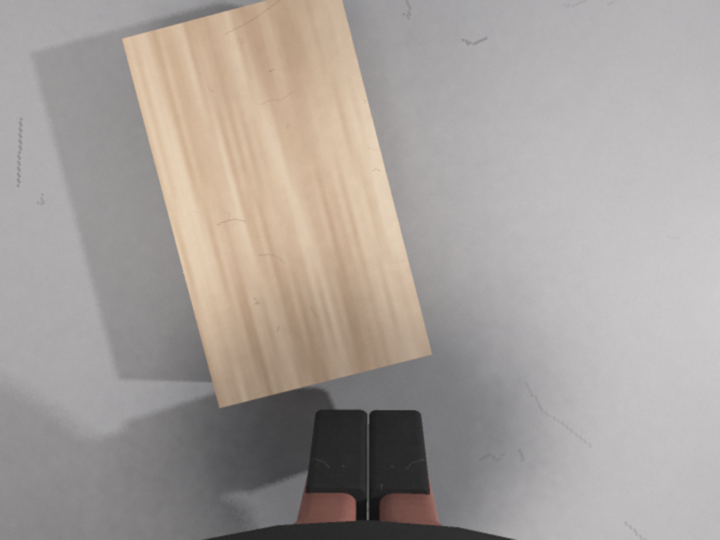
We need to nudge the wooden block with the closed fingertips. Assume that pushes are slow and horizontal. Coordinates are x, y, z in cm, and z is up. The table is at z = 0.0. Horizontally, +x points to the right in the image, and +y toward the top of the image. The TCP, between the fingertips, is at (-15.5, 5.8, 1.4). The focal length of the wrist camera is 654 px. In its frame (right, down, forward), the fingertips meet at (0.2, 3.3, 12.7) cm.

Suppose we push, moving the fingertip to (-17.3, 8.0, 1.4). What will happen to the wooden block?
It slides, and turns clockwise by about 15° (seen from above).
